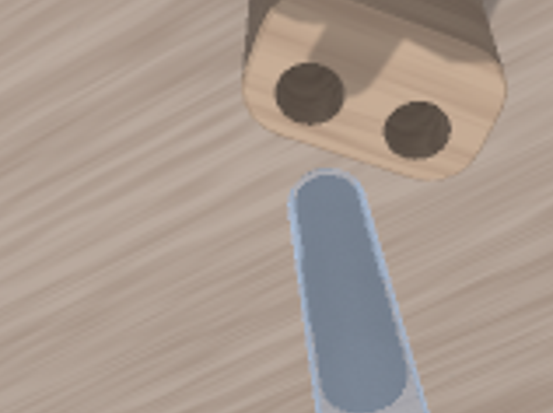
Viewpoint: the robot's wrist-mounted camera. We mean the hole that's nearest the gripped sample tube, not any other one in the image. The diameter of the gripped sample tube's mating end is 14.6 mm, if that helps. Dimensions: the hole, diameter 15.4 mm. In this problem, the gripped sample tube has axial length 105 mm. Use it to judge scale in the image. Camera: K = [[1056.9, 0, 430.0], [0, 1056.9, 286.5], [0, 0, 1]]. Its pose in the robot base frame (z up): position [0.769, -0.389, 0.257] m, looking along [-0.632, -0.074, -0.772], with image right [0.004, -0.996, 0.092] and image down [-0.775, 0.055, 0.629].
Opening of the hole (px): [310, 94]
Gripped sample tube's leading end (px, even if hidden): [326, 201]
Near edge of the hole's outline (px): [309, 62]
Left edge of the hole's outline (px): [274, 94]
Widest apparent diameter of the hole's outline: 70 px
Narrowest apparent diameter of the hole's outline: 62 px
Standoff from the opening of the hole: 43.1 mm
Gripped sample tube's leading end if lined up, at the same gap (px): [310, 207]
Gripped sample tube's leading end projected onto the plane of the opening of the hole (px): [323, 89]

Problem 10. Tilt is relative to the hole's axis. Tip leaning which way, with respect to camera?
Away from the camera.

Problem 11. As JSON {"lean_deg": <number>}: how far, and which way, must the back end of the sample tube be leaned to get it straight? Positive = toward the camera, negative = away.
{"lean_deg": -9}

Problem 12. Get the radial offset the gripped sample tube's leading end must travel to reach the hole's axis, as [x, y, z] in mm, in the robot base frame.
[-1.0, 3.0, 0.0]

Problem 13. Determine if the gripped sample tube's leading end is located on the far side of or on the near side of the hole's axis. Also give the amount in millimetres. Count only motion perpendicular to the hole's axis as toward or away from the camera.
1.1 mm to the near side

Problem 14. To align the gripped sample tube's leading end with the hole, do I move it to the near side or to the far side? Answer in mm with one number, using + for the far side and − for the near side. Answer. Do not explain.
1.1

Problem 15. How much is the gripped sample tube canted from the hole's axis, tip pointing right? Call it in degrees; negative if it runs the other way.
-4

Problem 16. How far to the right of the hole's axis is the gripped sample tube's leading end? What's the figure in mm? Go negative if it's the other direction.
3.0

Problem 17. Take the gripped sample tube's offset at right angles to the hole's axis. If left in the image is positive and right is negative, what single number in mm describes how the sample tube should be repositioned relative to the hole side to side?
+3.0 mm
